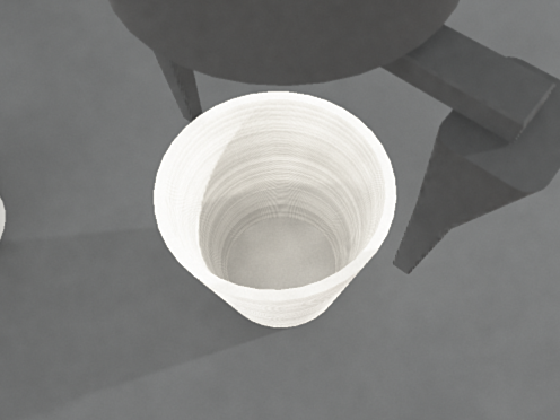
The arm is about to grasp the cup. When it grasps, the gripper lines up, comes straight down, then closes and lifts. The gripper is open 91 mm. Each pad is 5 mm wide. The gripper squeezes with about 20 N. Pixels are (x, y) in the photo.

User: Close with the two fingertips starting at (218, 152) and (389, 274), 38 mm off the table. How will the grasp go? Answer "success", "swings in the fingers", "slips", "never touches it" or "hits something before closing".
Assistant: success
